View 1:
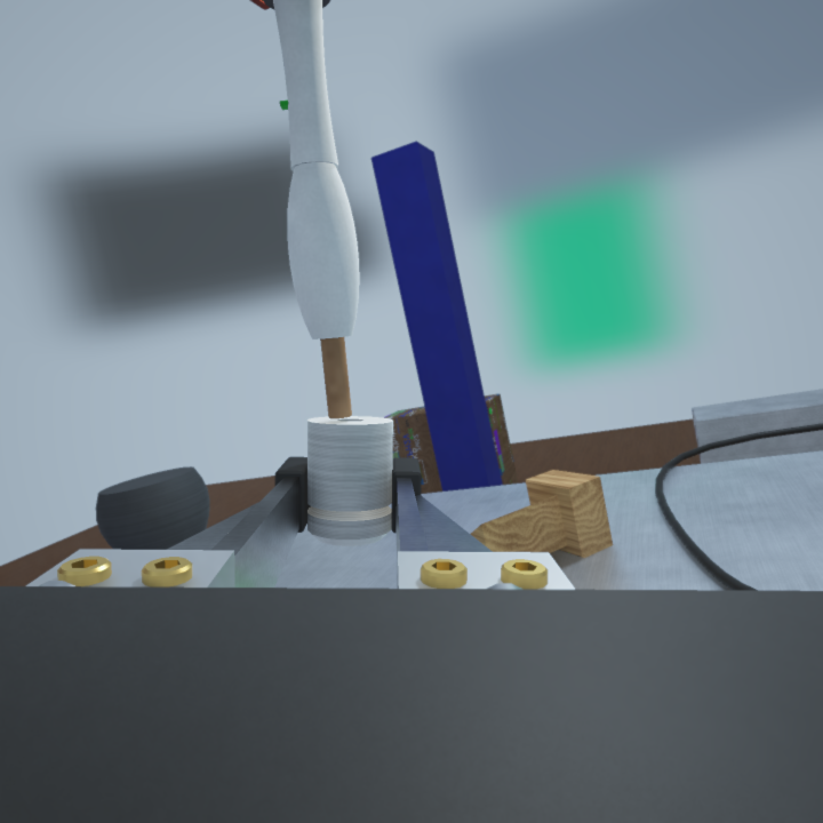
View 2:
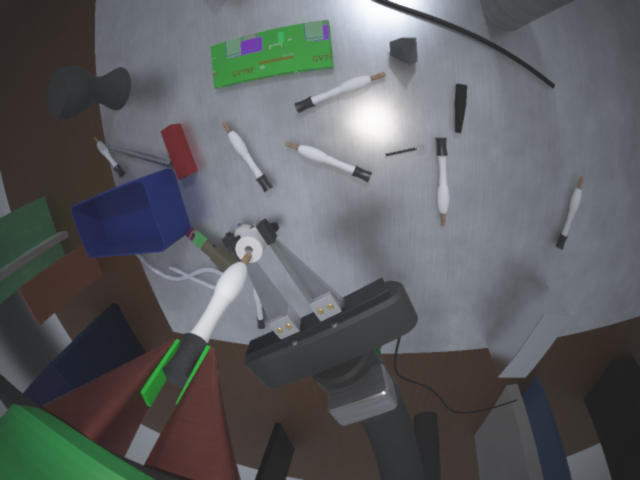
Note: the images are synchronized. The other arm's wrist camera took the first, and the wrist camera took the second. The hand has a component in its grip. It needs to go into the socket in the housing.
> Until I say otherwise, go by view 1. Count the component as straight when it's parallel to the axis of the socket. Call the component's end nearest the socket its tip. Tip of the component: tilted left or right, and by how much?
Right by 6°

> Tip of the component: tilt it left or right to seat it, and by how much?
Left by 6°

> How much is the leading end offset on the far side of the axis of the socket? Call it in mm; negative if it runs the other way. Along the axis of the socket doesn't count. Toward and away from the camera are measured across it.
-3

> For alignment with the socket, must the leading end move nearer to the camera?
no
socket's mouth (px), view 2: [248, 250]
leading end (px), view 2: [248, 255]

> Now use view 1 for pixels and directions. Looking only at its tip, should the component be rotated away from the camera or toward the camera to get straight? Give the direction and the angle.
Toward the camera, 3°
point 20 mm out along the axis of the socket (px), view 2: [239, 262]
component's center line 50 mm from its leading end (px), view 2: [218, 304]
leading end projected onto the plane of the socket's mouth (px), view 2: [248, 255]
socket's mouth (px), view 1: [350, 420]
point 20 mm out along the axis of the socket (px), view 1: [351, 320]
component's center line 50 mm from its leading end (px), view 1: [313, 153]
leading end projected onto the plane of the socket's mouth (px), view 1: [340, 421]
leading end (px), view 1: [340, 416]
